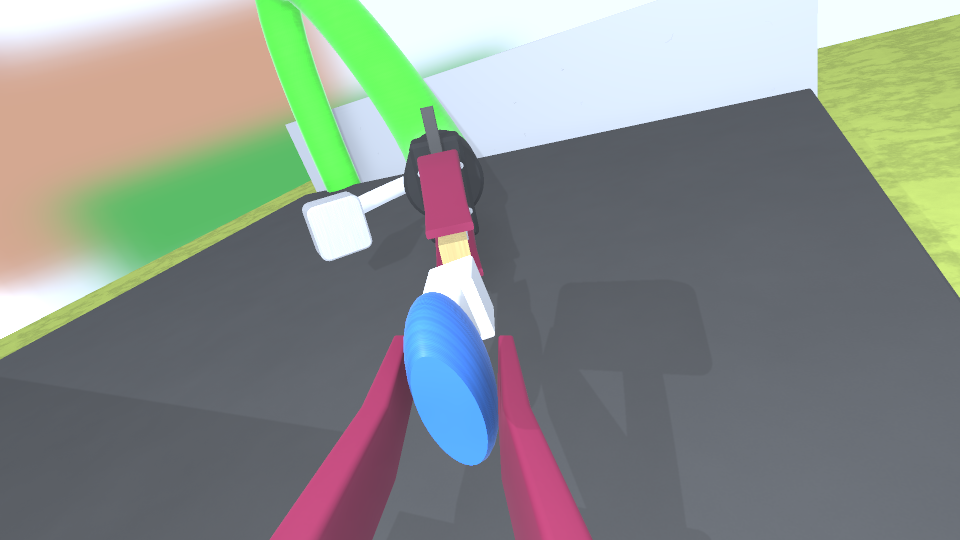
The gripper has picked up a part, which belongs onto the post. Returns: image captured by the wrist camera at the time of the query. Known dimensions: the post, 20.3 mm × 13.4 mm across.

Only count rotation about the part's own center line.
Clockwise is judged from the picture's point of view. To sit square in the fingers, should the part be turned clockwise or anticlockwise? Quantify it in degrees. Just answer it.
21° clockwise

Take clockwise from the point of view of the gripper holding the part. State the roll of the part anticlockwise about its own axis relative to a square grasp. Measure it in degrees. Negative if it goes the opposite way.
+21

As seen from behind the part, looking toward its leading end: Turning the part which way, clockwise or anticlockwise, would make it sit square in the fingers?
Clockwise

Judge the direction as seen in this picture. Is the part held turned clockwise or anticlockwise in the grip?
Anticlockwise
